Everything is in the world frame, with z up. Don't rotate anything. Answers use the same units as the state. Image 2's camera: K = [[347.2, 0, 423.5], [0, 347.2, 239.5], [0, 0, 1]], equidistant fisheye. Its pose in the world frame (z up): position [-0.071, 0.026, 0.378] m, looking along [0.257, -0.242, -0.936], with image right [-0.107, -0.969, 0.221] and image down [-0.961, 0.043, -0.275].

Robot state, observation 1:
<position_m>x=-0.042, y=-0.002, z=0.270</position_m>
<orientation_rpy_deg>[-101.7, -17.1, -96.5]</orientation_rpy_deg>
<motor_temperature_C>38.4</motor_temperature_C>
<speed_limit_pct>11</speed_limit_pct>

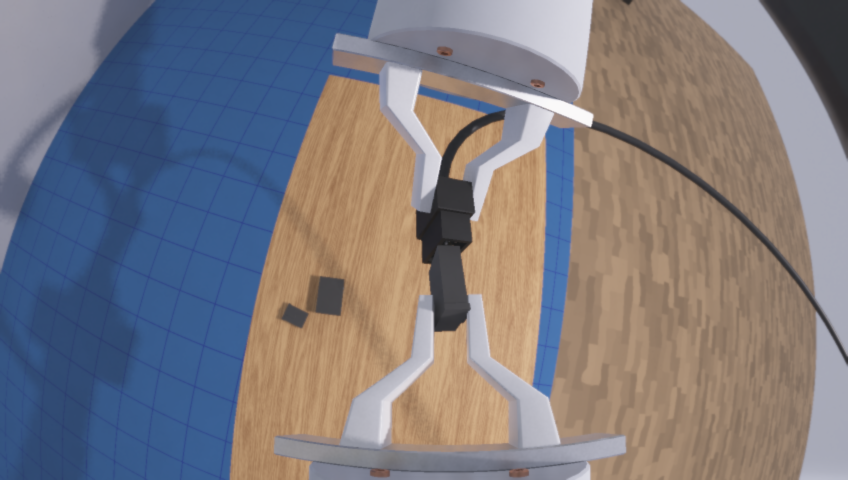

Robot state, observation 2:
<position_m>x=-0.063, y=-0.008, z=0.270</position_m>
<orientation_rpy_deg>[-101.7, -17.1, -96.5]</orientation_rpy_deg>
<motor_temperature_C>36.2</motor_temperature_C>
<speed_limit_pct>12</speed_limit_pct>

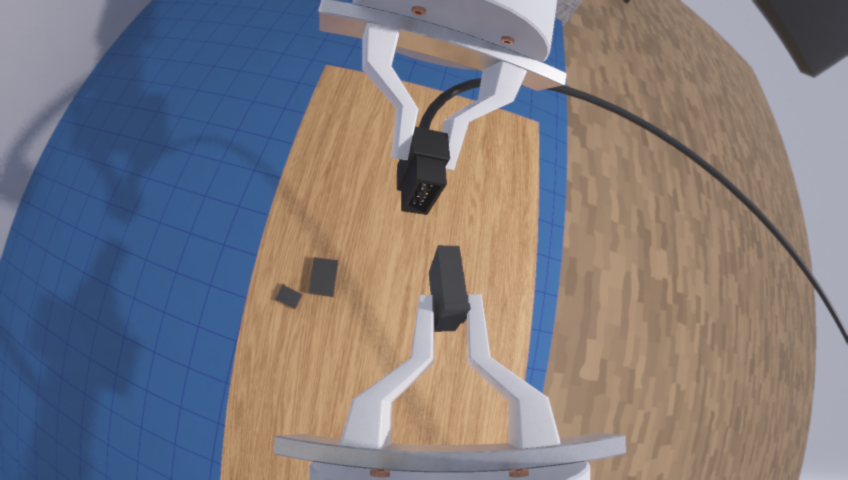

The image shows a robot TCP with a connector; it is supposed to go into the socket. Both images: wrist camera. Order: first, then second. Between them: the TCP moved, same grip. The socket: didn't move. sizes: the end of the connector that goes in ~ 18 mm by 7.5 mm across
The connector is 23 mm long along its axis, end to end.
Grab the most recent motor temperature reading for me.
36.2 C
